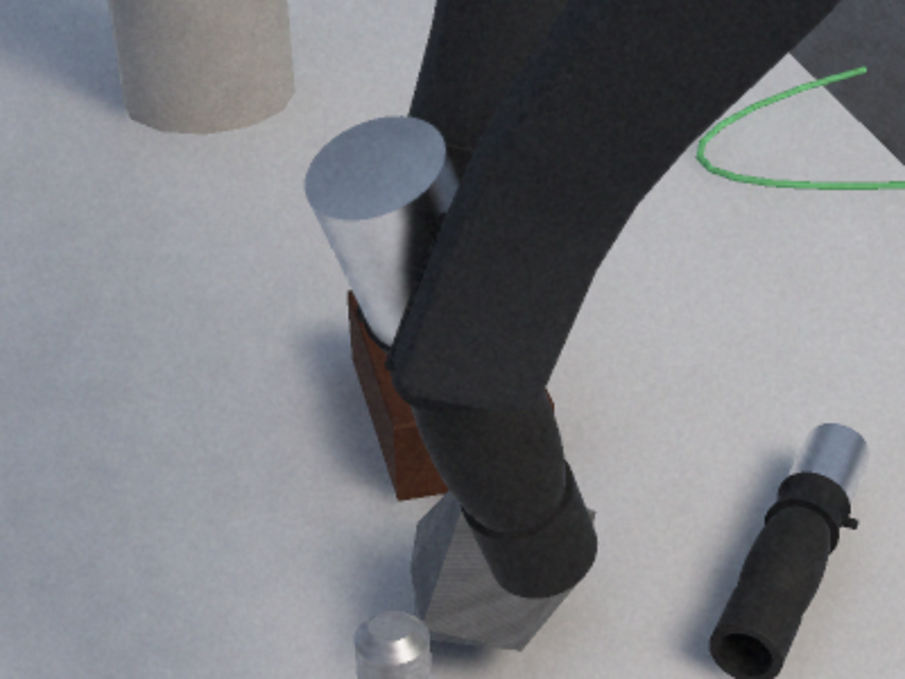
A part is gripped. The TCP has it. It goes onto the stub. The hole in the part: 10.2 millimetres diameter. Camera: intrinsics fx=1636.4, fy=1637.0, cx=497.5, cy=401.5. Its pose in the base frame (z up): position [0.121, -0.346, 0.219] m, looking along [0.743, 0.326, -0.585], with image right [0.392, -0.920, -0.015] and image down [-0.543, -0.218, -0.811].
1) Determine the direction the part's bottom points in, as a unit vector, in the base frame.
[0.32, -0.14, -0.94]

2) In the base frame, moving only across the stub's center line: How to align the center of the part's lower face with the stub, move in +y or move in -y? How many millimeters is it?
+y, 15.2 mm

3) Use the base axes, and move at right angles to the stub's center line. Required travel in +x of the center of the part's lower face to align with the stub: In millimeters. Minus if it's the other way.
-12.9

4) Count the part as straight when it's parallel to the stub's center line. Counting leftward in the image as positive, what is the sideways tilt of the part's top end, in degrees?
15°

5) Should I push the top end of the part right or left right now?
Right

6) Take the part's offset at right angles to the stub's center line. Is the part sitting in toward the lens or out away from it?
out

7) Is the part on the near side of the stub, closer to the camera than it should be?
No

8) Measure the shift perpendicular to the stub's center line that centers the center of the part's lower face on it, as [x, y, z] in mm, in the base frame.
[-12.9, 15.2, 0.0]

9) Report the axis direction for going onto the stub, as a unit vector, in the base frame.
[0.00, 0.00, -1.00]

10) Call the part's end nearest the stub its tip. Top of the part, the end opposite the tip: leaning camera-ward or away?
Camera-ward

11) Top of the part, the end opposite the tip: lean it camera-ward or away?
Away

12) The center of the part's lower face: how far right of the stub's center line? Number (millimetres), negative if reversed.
19.3
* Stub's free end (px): (390, 626)
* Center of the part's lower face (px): (543, 552)
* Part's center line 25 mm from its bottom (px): (490, 430)
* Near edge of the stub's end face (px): (390, 642)
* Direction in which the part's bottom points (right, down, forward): [0.26, 0.62, 0.74]
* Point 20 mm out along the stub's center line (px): (381, 500)
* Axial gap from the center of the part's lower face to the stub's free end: 6.6 mm
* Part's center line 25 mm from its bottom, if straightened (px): (544, 387)
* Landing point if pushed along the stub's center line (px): (543, 591)
